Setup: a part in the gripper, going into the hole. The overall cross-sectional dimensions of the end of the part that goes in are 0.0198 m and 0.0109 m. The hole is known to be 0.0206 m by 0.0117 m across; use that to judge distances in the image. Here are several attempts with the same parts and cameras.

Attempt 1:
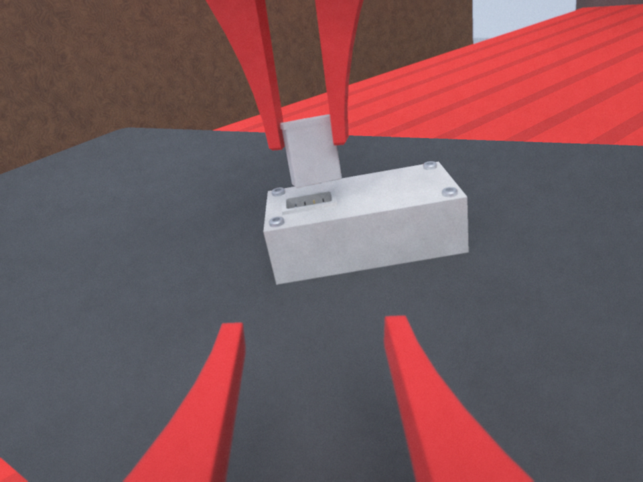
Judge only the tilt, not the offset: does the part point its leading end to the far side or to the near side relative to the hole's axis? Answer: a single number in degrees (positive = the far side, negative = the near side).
-10
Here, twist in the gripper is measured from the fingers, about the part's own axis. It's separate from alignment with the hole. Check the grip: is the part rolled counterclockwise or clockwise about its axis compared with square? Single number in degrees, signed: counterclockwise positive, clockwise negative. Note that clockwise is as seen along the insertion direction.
25
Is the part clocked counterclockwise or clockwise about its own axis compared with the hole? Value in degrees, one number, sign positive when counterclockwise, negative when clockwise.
12
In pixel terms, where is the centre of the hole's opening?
(308, 199)

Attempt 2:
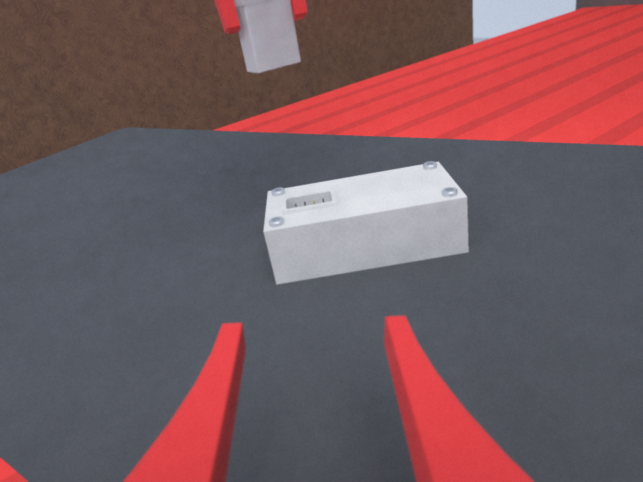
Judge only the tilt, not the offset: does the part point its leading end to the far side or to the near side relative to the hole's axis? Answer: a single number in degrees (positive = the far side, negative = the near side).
0
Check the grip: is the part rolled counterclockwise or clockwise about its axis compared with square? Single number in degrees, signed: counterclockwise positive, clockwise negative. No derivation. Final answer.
15
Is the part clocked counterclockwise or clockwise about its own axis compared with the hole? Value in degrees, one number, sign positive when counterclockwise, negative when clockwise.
30
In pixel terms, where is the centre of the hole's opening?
(308, 199)

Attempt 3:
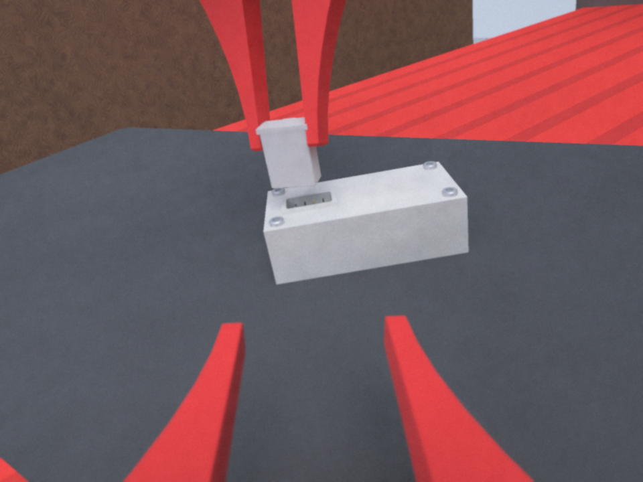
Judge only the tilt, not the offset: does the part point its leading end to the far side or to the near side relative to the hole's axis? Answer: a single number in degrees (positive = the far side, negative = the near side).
0
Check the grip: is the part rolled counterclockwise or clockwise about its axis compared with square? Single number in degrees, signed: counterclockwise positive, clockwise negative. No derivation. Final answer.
11
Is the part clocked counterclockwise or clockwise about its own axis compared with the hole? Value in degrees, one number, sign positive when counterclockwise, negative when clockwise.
-16
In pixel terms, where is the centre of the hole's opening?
(308, 199)

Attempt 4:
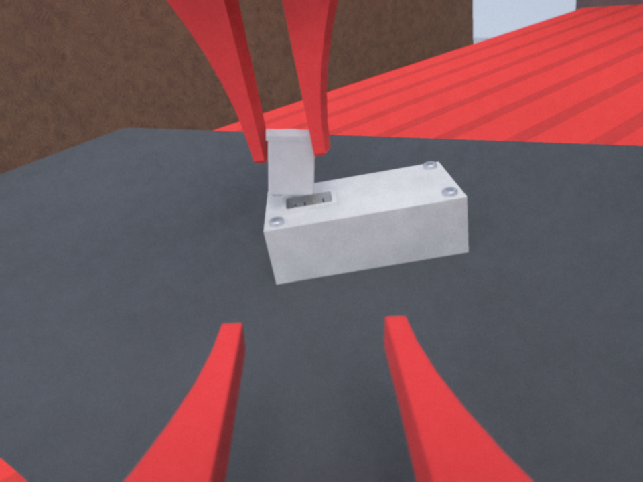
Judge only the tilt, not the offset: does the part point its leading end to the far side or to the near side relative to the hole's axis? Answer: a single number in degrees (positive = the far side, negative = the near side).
0
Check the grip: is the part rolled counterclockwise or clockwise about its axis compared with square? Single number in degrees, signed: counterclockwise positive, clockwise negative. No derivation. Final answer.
20
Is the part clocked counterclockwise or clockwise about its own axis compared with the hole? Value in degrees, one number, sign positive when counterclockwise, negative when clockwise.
2
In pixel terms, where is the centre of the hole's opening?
(308, 199)

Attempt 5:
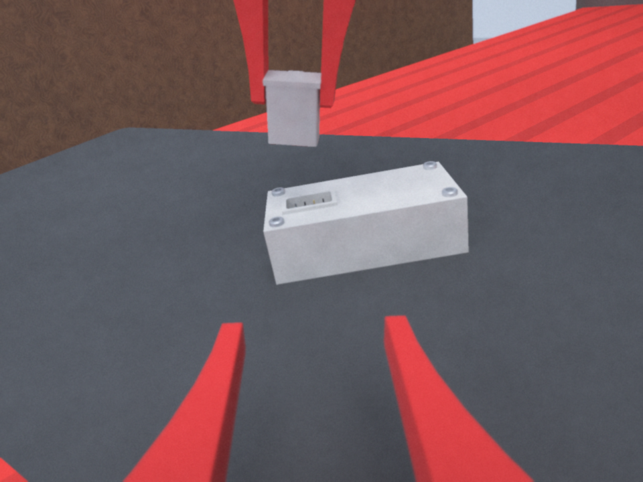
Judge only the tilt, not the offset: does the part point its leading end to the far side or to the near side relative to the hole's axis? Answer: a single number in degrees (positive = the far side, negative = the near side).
10
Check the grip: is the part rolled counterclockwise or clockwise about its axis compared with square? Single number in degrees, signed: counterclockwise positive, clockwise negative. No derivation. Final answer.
0
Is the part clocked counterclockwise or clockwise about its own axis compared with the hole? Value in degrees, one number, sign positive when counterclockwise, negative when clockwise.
-9
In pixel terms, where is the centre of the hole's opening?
(308, 199)

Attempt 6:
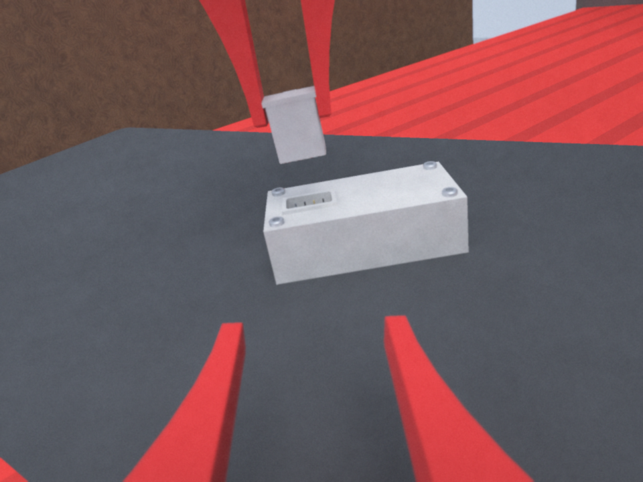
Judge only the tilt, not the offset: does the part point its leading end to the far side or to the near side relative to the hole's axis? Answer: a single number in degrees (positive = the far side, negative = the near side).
0
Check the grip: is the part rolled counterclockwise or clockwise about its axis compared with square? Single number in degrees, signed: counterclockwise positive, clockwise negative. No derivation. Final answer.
0
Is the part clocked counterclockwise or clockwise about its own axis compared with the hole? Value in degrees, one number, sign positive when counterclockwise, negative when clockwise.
-3
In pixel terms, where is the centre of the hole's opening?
(308, 199)

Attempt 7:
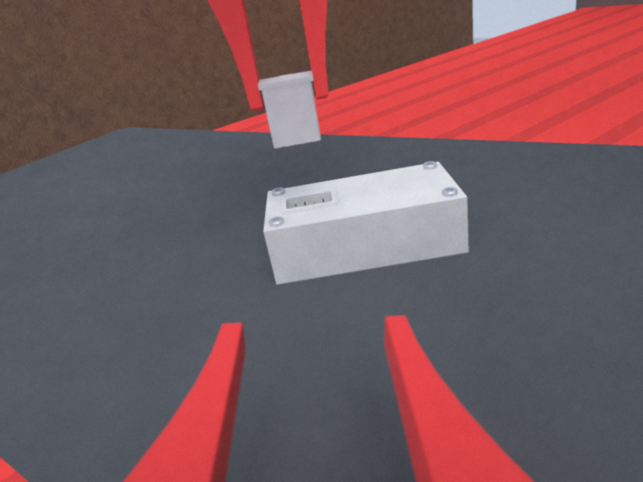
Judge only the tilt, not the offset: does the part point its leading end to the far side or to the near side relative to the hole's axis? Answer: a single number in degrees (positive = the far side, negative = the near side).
0
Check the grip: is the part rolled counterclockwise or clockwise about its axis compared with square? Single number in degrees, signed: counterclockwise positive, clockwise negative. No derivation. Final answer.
0
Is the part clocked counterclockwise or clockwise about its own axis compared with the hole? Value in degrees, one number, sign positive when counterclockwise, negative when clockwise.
0
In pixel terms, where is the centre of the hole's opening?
(308, 199)
